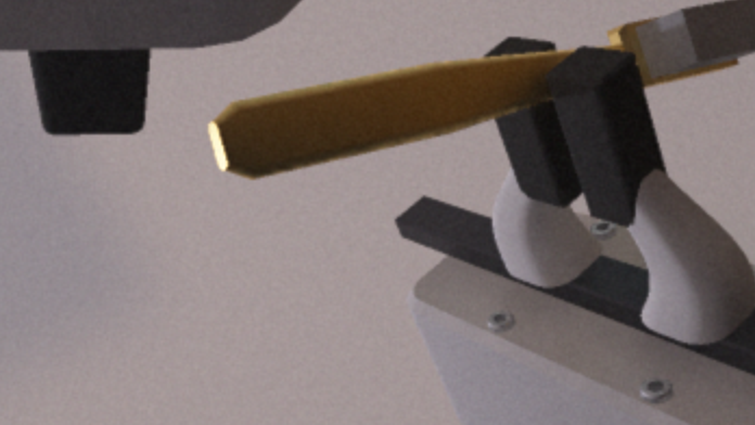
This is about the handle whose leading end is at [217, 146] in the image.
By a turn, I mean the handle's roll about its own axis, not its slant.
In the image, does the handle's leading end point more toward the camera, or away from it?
toward
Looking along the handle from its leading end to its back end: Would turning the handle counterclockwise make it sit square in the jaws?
no
